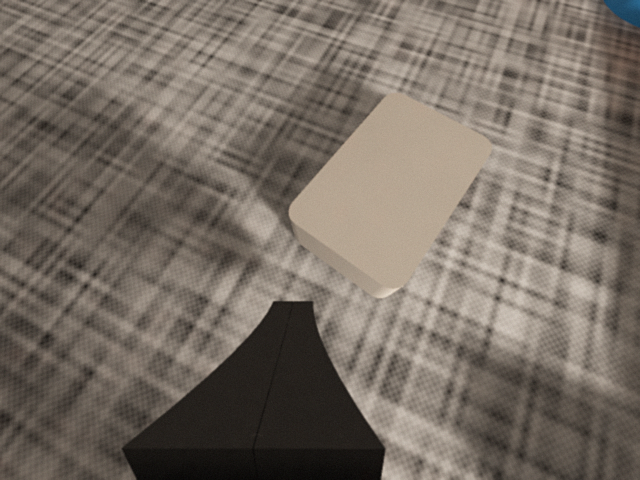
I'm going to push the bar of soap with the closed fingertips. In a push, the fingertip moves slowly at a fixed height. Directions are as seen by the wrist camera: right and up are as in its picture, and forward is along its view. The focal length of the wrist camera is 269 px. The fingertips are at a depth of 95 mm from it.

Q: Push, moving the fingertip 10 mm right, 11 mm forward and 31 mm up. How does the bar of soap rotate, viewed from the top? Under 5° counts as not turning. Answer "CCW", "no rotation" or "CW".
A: CW

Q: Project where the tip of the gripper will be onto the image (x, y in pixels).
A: [322, 225]

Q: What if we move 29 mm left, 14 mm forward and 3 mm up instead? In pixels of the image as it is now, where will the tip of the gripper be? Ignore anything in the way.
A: [225, 294]

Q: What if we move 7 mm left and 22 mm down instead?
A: [273, 373]

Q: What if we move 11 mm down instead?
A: [294, 342]
